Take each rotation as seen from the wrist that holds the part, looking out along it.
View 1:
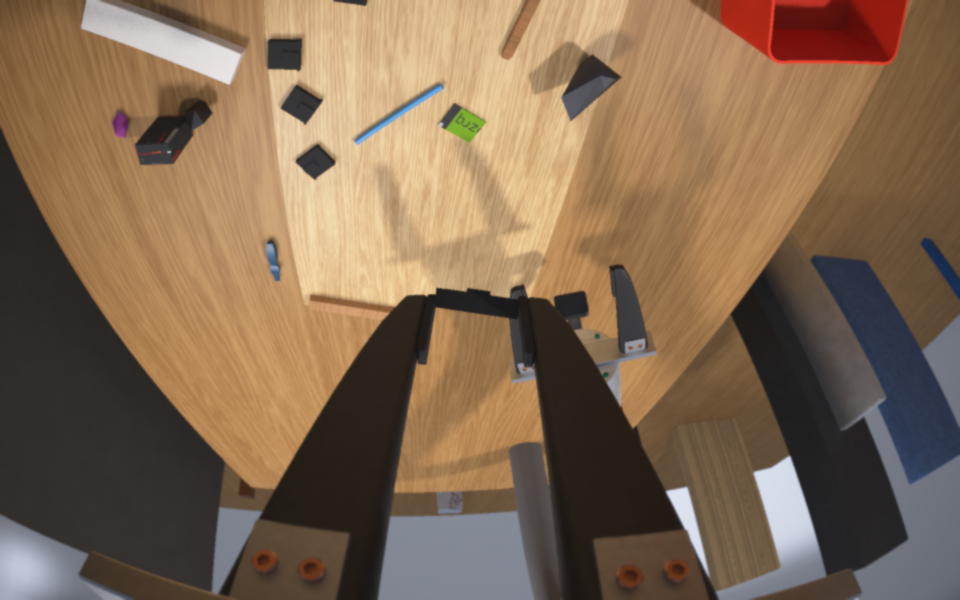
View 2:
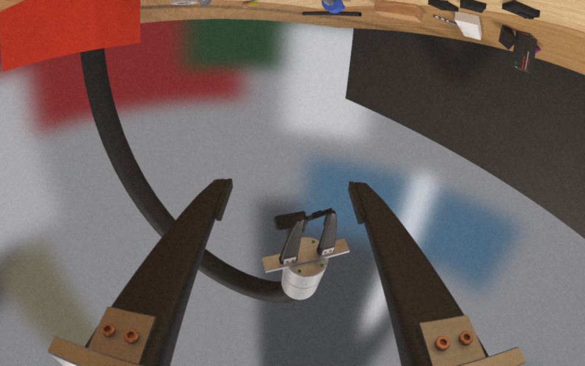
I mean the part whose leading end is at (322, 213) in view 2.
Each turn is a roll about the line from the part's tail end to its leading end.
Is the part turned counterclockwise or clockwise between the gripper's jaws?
Clockwise
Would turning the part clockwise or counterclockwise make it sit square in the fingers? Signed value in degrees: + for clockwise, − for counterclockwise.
-7
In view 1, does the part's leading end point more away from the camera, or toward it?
Away
